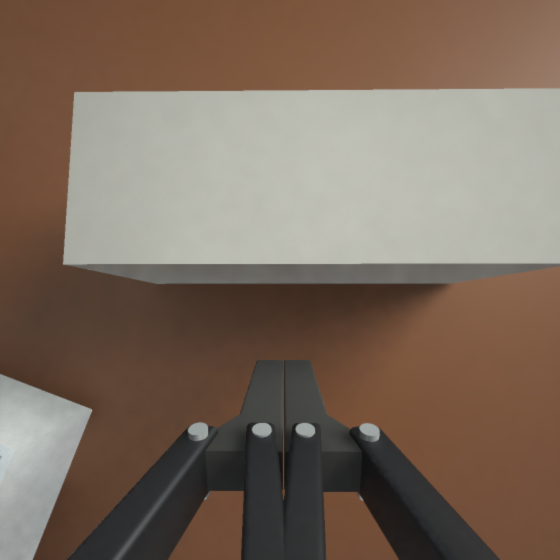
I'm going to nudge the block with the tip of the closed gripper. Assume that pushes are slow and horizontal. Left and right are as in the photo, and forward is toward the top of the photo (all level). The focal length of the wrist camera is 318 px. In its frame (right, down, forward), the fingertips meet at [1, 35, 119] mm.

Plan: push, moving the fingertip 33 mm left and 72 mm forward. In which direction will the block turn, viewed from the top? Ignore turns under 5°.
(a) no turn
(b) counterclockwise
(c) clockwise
c
